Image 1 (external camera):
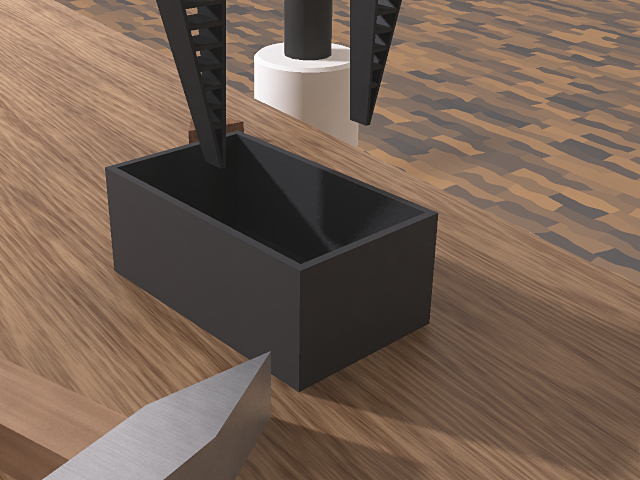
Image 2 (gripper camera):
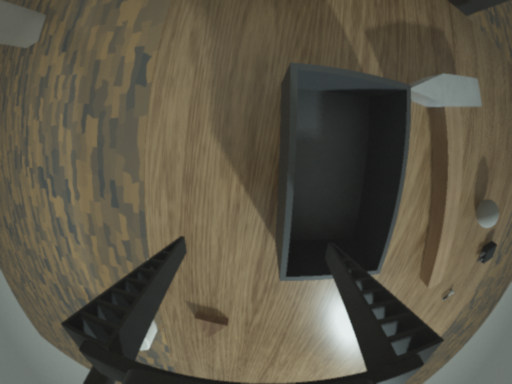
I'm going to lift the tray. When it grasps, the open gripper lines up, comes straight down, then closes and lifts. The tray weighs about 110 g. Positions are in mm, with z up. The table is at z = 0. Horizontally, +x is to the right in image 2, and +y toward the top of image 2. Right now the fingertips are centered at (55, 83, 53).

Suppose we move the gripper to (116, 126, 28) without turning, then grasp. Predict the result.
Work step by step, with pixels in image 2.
Open fingertips: (275, 176) and (392, 183)
Their height above the table: 28 mm
Way in: clear.
The fingers overlap it by 29 mm from their tips.
Width at the pads: 82 mm
Once gripped, the pads press on it head-on.
Weight: about 110 g
Center of mass: (334, 175), 3 mm horizontally from the middle of where it's gripped
The pads can hold that.
Answer: It's held firmly, and lifts cleanly.
